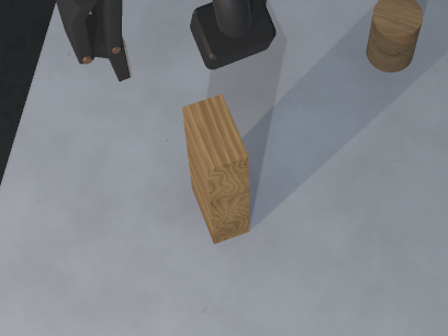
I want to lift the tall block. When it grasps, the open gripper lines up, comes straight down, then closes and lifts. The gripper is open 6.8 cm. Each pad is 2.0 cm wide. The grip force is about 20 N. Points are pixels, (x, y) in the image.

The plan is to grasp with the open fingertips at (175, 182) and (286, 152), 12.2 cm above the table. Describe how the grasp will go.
The fingers miss it, and close on air.
